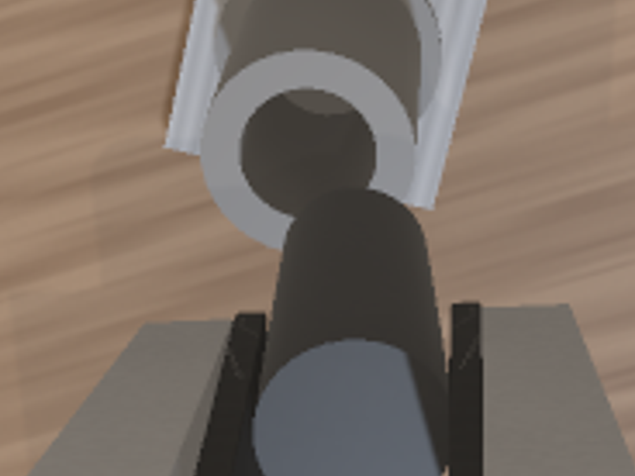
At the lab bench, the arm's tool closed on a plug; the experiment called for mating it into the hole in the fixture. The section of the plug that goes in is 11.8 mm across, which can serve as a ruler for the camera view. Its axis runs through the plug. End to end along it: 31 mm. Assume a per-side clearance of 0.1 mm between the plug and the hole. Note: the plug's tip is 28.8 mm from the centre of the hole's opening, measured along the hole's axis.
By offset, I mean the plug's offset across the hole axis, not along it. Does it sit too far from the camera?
No.
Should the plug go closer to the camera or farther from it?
Farther
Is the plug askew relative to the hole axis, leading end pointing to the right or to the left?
left
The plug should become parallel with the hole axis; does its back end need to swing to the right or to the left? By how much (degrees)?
left, 2°
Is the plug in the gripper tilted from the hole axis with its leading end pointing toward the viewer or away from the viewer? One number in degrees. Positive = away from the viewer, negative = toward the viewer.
+1
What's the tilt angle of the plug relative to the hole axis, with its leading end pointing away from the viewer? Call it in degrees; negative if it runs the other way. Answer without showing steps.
+1
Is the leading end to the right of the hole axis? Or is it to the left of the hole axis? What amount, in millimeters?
right, 5.1 mm
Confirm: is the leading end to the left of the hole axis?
no
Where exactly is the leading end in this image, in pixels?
[355, 255]
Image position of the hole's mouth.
[308, 154]
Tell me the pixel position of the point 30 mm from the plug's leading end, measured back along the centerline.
[354, 424]
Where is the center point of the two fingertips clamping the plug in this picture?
[363, 377]
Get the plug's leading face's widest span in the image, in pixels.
145 px
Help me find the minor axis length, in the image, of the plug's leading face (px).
134 px
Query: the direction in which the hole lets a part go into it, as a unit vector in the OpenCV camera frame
[-0.04, -0.35, 0.93]
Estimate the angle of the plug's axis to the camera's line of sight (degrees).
21°
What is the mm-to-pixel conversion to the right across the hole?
11.5
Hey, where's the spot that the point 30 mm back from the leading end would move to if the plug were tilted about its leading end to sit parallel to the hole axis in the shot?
[333, 426]
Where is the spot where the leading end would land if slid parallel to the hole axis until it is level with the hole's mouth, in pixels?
[370, 138]
